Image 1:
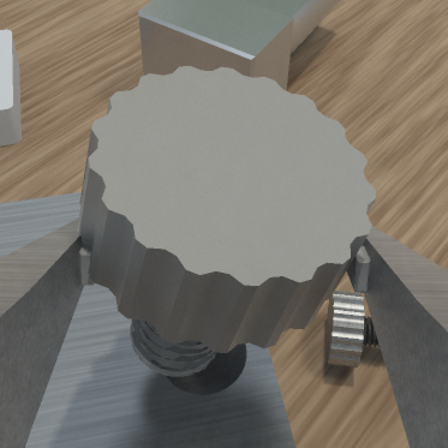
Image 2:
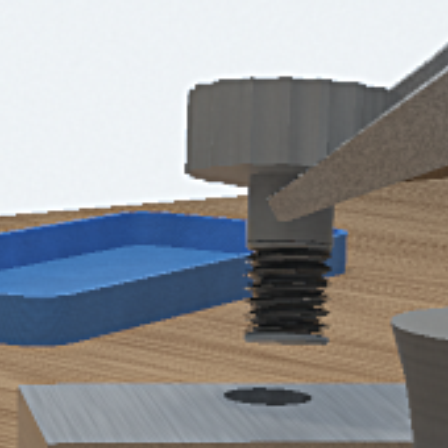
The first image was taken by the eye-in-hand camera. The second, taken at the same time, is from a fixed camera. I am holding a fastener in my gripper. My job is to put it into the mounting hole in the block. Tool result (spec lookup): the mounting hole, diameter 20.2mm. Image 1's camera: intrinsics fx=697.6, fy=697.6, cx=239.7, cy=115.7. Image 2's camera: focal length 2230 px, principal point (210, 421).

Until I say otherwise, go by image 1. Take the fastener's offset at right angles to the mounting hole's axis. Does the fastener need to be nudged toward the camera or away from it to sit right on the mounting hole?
Away from it
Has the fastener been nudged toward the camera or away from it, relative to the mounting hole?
Toward it
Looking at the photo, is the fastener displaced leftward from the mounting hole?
Yes
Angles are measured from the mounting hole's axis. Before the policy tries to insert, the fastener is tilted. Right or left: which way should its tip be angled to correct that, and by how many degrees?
Right, 12 degrees
